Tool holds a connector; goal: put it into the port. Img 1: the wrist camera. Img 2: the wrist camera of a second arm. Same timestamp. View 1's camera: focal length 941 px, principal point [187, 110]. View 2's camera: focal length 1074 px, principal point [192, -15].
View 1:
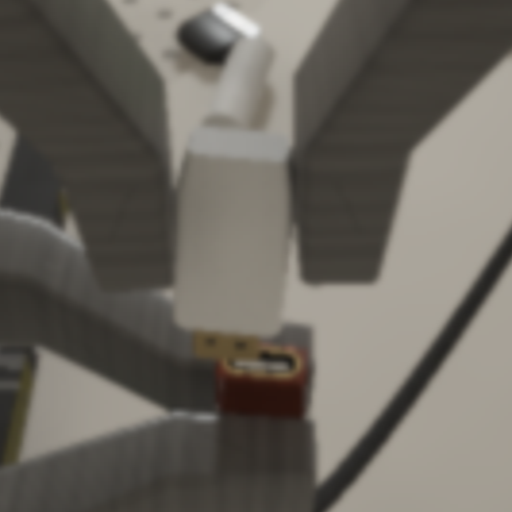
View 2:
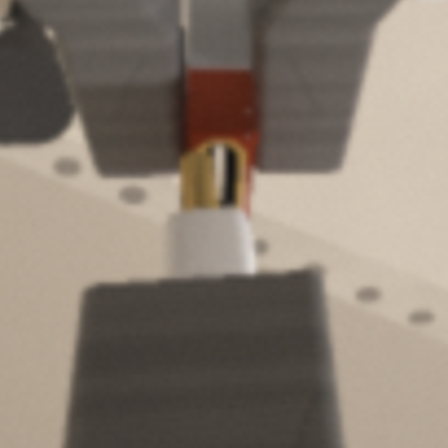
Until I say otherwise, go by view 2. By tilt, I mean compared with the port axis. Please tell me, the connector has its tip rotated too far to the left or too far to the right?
Too far to the left.

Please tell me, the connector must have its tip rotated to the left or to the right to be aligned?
To the right.

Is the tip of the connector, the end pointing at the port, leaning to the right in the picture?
No

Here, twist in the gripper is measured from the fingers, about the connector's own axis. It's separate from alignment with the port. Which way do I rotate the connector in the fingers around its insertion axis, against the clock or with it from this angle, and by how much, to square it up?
Against the clock, 6°

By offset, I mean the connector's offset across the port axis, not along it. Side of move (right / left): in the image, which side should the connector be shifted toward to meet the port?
Right

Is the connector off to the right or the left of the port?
It's off to the left.

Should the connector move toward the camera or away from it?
away

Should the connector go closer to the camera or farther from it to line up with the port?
Farther

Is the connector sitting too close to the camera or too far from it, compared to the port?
Too close
